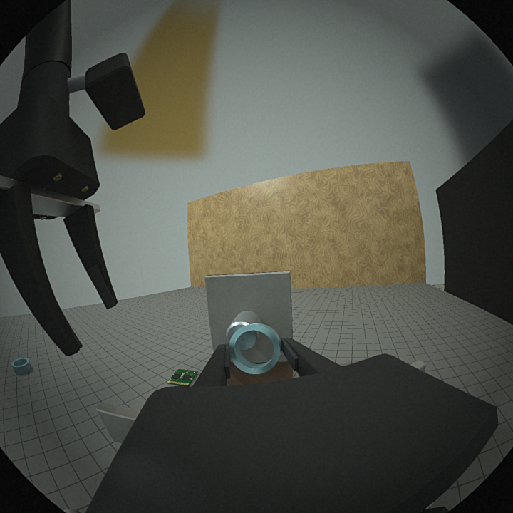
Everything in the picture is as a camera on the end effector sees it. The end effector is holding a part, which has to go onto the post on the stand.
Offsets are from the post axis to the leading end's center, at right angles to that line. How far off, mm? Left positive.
-13.4 mm
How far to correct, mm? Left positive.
13.4 mm
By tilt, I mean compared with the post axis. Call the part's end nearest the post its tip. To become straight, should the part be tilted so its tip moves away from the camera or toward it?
It should be tilted so its tip moves toward the camera.
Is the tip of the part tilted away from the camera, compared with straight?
Yes
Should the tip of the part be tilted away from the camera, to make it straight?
No
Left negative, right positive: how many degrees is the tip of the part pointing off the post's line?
10.8°
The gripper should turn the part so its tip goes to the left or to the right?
So the tip goes to the left.
